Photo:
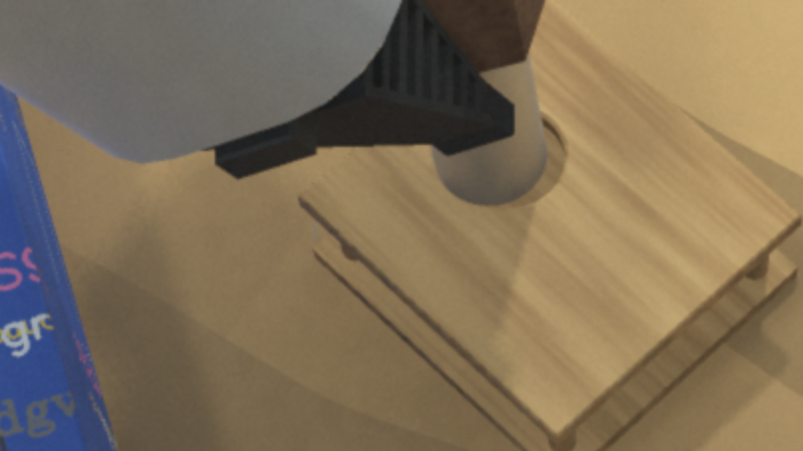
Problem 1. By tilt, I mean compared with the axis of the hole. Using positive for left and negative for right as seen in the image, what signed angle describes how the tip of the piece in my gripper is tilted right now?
-2.3°

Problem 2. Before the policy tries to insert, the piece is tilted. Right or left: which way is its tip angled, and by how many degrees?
Right, 2.3 degrees

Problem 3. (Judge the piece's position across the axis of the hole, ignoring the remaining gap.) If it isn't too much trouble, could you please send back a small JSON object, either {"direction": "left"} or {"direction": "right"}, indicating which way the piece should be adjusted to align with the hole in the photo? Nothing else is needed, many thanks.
{"direction": "right"}

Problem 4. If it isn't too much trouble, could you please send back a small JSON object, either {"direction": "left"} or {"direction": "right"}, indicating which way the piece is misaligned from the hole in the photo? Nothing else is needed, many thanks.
{"direction": "left"}
